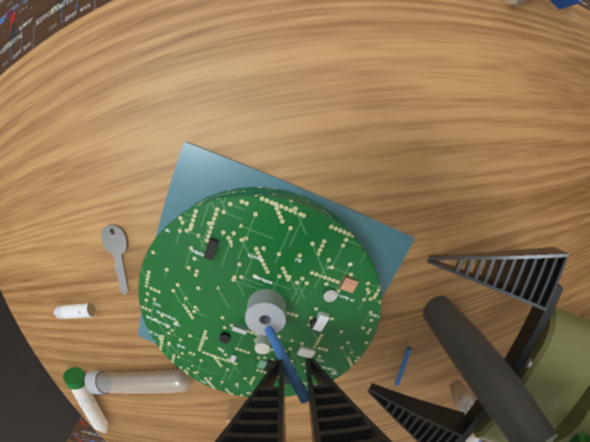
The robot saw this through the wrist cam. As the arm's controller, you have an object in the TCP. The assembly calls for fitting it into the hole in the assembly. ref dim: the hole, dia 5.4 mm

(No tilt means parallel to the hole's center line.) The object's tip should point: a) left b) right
b
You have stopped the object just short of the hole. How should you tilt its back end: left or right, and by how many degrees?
Left, 21°
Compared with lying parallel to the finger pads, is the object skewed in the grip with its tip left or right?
Left
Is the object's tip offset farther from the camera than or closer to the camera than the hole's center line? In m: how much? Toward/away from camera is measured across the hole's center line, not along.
Farther, 0.0034 m
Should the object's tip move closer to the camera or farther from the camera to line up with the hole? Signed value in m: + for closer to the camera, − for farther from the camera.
0.0034
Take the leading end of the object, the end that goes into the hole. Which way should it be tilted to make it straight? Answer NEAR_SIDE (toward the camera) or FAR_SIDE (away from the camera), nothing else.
FAR_SIDE
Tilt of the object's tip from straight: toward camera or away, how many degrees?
Toward, 4°
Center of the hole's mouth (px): [265, 320]
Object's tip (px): [268, 329]
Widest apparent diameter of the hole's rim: 12 px
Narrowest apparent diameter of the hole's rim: 9 px
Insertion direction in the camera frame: [-0.04, -0.28, 0.96]
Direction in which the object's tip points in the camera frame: [-0.39, -0.36, 0.85]
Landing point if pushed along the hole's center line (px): [268, 326]
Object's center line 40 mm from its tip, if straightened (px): [264, 397]
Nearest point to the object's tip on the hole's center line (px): [265, 323]
